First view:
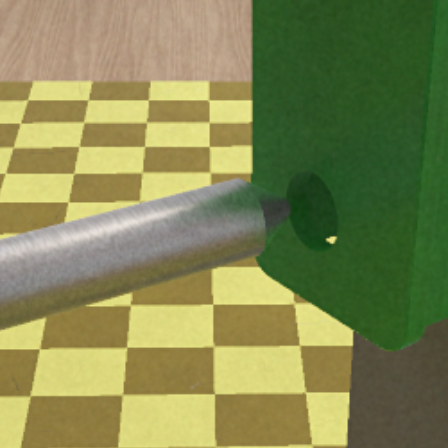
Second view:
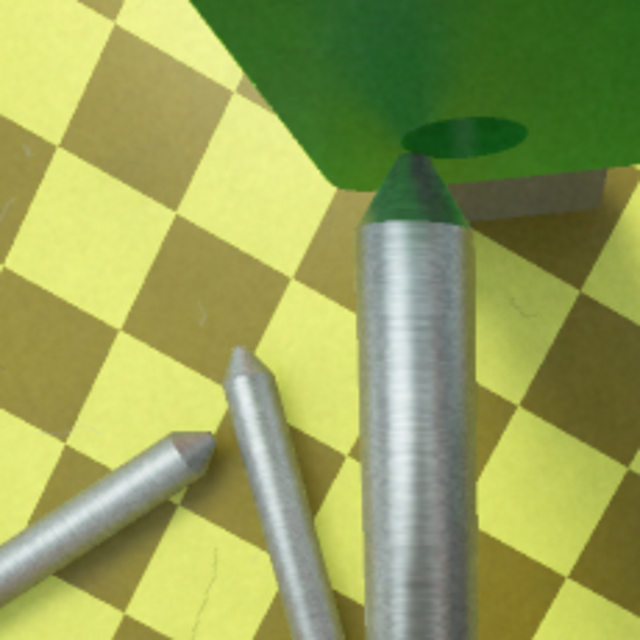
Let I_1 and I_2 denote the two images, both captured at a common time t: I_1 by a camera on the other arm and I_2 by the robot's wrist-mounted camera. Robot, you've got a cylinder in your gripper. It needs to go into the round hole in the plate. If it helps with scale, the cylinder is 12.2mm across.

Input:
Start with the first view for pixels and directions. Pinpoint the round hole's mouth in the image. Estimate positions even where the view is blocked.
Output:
[311, 211]
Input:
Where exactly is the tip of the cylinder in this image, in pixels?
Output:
[285, 207]
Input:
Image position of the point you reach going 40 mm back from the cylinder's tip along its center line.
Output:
[50, 271]
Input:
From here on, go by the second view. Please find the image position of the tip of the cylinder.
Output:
[413, 157]
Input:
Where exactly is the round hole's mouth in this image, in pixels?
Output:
[464, 139]
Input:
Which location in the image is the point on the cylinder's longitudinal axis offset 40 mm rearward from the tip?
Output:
[421, 553]
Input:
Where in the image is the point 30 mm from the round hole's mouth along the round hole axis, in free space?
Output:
[495, 443]
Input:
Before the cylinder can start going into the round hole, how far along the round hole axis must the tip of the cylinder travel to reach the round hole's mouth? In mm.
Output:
1 mm
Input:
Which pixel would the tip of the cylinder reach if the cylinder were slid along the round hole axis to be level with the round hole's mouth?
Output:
[412, 147]
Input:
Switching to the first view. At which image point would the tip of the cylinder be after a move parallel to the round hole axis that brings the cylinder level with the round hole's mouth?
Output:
[290, 205]
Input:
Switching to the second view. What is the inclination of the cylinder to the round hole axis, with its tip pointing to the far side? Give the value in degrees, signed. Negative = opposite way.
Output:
-2
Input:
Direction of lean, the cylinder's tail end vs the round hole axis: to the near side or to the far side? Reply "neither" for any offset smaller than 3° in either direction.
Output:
neither
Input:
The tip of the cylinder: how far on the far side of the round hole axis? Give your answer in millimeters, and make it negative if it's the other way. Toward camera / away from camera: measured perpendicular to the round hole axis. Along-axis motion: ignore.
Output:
1
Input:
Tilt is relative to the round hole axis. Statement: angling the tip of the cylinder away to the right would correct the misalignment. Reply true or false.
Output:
false
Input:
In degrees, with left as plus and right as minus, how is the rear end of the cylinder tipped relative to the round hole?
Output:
+5°
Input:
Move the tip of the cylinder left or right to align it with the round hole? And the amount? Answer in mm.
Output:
Right, 5 mm
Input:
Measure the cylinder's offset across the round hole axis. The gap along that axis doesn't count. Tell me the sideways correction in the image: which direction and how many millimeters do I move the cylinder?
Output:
Right, 5 mm
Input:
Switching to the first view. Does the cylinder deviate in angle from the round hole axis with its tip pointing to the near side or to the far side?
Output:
Near side
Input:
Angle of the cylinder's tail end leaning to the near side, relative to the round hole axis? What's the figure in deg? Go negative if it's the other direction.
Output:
-5
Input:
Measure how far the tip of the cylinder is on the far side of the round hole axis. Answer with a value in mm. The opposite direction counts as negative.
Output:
5
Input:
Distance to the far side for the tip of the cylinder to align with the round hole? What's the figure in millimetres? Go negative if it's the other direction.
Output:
-5
